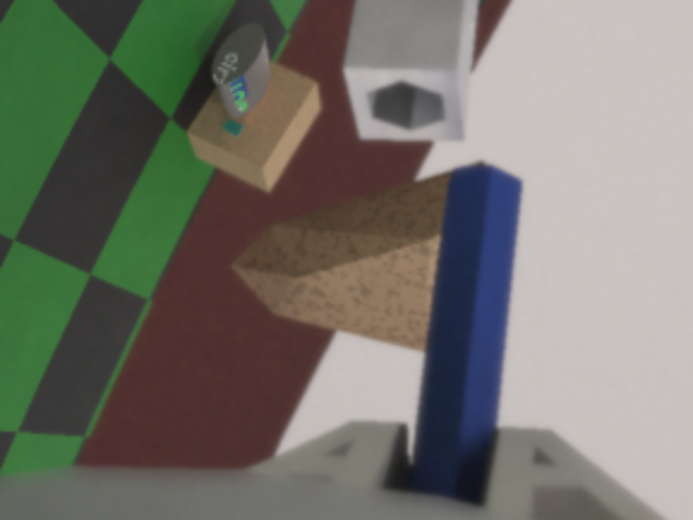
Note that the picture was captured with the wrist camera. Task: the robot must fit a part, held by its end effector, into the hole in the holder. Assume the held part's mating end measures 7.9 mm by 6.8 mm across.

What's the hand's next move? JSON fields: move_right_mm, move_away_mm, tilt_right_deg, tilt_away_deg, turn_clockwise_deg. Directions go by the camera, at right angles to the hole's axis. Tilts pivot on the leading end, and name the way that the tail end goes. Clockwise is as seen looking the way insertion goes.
{"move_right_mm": -8.1, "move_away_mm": -7.3, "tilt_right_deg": 3, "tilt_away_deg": -5, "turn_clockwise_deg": -13}
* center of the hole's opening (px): [406, 106]
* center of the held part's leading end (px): [485, 179]
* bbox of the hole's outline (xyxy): [366, 81, 445, 129]
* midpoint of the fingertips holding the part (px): [451, 473]
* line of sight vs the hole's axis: 55.4 degrees
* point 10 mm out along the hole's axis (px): [394, 200]
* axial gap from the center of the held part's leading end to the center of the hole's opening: 3 mm
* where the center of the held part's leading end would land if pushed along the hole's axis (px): [487, 157]
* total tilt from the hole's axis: 5.8 degrees
